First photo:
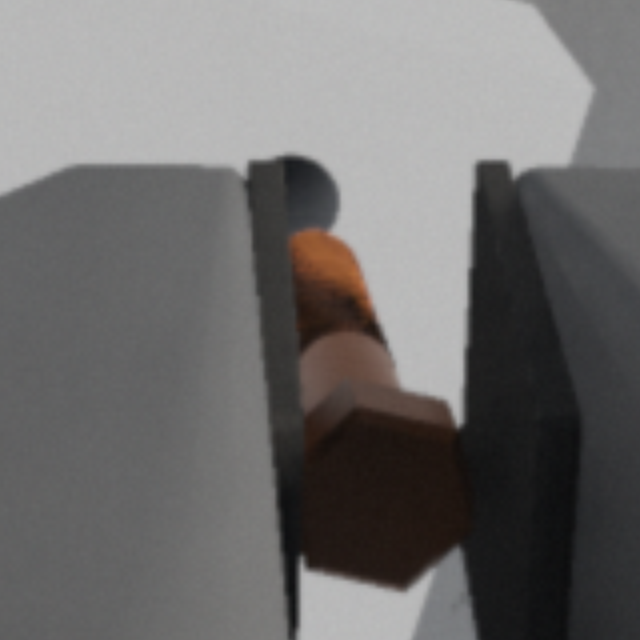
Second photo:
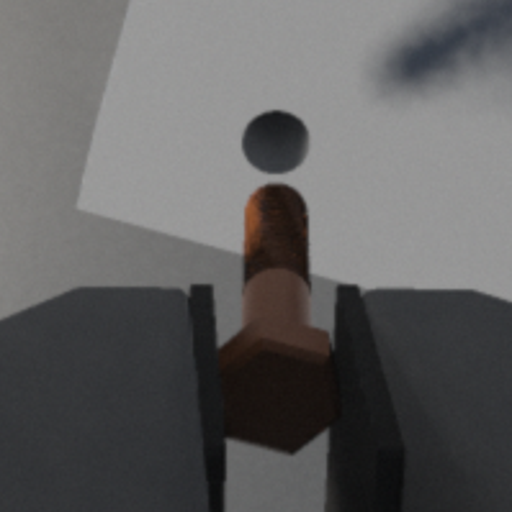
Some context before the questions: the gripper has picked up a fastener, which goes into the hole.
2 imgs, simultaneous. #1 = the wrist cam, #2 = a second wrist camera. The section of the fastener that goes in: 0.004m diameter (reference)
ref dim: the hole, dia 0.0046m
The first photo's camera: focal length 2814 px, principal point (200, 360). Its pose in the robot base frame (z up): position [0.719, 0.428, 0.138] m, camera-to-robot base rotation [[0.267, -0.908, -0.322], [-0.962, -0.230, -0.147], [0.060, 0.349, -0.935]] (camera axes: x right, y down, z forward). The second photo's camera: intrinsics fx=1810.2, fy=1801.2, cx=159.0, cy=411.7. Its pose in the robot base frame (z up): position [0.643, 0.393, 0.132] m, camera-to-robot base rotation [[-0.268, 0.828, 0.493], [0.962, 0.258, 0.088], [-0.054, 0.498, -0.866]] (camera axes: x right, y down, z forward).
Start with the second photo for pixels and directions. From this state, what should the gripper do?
It's lined up and straight, so push it straight in.

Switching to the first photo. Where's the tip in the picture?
(312, 273)

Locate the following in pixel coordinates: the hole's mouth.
(289, 203)

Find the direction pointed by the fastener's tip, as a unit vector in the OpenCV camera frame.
[-0.06, -0.35, 0.94]

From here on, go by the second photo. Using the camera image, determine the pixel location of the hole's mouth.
(276, 142)

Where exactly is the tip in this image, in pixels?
(276, 210)

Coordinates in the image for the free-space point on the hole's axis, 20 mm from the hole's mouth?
(276, 268)

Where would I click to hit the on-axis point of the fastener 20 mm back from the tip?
(276, 360)

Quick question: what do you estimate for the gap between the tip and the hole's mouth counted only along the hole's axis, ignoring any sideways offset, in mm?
10.8 mm

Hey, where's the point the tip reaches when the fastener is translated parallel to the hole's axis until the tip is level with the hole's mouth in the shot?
(276, 147)

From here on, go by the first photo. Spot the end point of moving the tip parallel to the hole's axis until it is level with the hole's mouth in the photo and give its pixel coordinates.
(289, 197)
